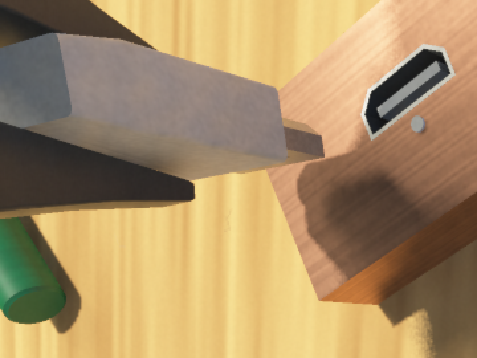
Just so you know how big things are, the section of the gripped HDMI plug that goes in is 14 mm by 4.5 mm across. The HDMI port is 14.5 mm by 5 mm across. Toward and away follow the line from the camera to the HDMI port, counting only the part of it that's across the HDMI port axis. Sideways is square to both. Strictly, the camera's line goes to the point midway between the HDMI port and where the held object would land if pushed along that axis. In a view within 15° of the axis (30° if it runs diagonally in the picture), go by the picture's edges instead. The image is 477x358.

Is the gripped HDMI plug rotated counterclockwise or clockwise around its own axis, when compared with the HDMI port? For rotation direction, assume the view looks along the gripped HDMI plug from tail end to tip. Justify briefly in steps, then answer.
Across its tip, its midline runs from [277, 130] to [283, 166]
Matched to the HDMI port, that would run from [273, 132] to [288, 164]
So it's rolled about 21° clockwise
So: Clockwise
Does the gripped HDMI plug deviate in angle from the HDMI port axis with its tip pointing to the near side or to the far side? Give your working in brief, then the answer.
If it were straight, the gripped HDMI plug would be seen about 48° from end-on
It's seen about 42° from end-on
Its tail end leans 48 - 42 = 6° to the near side, so its tip points to the far side
So: Far side
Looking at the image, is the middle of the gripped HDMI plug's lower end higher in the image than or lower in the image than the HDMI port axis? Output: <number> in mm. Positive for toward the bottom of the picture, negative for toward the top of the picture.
12.2
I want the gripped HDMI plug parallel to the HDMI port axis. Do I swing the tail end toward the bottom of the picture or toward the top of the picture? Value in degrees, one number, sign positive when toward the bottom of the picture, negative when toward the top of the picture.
-1
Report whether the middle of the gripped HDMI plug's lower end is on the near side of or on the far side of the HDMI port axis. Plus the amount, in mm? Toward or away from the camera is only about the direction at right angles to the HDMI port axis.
11.4 mm to the far side
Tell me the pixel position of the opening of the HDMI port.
[403, 88]
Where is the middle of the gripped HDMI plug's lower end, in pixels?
[280, 148]
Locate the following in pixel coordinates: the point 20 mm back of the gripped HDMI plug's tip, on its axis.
[150, 120]
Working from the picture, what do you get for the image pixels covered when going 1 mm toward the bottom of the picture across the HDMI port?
8.1
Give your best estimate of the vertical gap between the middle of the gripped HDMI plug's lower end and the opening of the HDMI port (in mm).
7.2
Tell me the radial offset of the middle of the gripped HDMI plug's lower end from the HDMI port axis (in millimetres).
16.7
